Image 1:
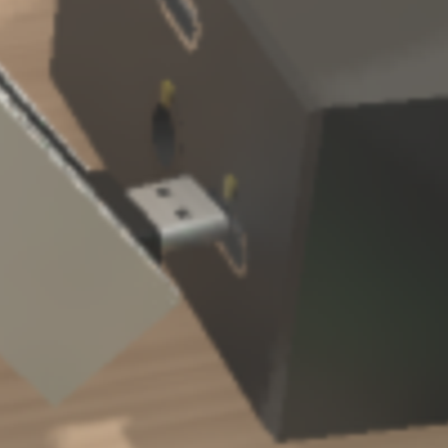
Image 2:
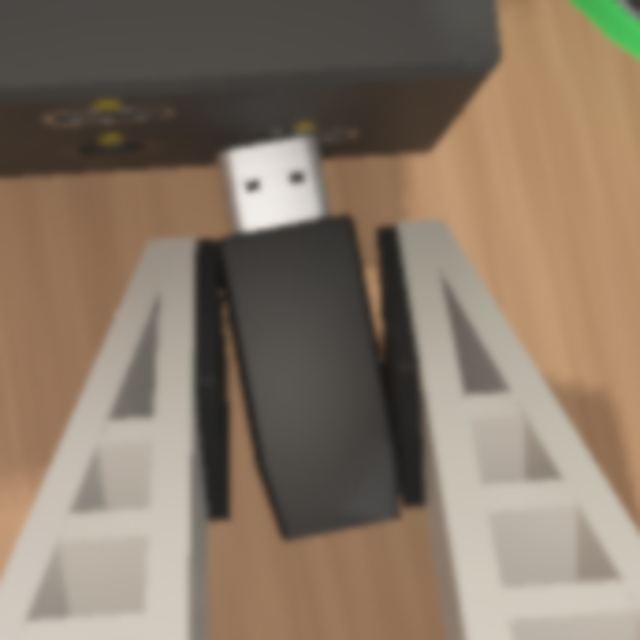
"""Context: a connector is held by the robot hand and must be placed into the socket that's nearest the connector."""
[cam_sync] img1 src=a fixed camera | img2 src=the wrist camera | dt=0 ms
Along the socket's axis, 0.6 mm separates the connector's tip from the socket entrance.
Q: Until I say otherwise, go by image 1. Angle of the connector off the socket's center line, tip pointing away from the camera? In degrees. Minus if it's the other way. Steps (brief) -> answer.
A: If it were straight, the connector would be seen about 70° from end-on
It's seen about 67° from end-on
Its back end leans 70 - 67 = 3° toward the camera, so its tip points away from the camera
Final answer: 3
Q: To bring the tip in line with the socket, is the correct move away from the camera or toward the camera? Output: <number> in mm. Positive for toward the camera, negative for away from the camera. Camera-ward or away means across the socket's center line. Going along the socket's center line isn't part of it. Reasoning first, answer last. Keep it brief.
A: Image 1: tip at (208, 206), socket at (226, 231)
Image 2: tip at (266, 143), socket at (299, 136)
Let g be the gap along the axis, d the offset away from image 1's camera, and s the offset downward in image 1
s ≈ -2.2 mm
In image 1 it looks 1.2 mm out along the axis: 0.94 g + 0.34 d = 1.2
In image 2 it looks -2.8 mm across the axis (right is positive): -0.88 d + 0.48 s = -2.8
Solving: g = 0.6 mm, d = 2.0 mm
Final answer: 2.0
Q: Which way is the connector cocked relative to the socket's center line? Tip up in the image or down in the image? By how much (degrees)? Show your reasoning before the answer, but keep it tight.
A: Tip at (208, 206)
10 mm back along its center line: (99, 233)
If it were straight, that would be at (94, 217)
The difference has a component of 16.2 px down in the image
At about 12.06 px/mm, that's 16.2 / 12.06 = 1.3 mm
Its back end leans asin(1.3 / 10) = 7° that way, so its tip points up in the image
Final answer: up, 7°
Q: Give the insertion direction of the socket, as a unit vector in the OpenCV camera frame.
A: [0.97, -0.09, 0.21]
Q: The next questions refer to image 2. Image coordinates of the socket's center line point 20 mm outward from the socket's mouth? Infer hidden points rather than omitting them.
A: (318, 379)
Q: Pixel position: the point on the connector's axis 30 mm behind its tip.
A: (336, 510)
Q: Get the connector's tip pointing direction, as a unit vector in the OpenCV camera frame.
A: [-0.19, -0.97, 0.16]
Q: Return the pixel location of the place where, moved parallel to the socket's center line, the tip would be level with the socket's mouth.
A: (265, 136)
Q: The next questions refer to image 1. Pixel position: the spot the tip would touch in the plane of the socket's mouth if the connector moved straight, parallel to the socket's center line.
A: (215, 206)
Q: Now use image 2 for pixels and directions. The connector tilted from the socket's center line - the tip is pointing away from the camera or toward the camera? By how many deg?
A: toward, 5°
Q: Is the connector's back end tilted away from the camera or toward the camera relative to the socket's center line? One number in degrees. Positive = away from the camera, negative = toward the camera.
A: 5
